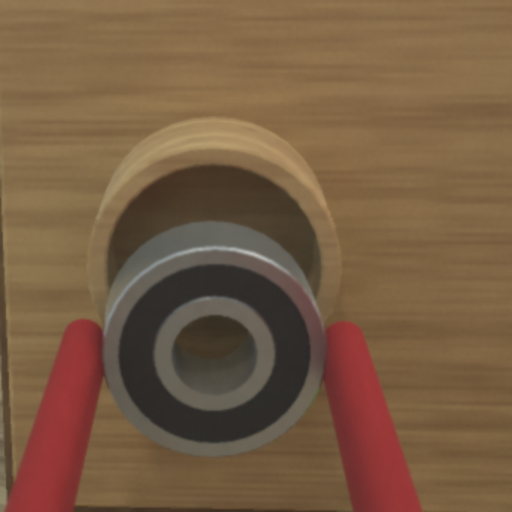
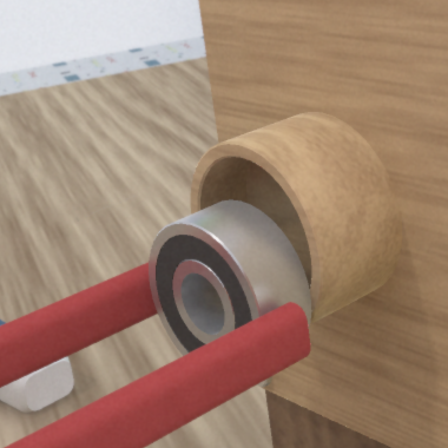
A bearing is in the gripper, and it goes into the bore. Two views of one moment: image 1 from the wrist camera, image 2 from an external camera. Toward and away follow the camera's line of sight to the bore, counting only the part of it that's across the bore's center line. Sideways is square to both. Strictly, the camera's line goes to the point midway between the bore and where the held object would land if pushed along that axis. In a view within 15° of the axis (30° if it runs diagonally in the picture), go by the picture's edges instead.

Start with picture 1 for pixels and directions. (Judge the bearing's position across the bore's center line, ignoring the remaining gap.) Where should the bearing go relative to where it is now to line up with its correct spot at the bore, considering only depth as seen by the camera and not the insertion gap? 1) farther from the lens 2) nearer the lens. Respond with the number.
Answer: 2
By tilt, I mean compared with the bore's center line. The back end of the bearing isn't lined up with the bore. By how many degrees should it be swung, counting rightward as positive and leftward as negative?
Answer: -2.9°
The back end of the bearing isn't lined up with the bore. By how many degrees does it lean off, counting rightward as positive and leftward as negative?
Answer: +2.9°
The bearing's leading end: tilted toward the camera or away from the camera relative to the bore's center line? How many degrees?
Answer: 0.0°
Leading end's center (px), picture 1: (210, 321)
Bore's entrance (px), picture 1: (213, 270)
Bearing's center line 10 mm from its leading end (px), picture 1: (213, 348)
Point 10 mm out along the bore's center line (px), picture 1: (213, 293)
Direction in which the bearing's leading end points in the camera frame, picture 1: [0.00, -0.22, 0.98]
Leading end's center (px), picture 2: (251, 278)
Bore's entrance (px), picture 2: (251, 239)
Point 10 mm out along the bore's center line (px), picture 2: (210, 257)
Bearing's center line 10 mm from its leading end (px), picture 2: (212, 298)
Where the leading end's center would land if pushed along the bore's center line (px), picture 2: (255, 277)
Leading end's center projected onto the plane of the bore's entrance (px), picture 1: (210, 319)
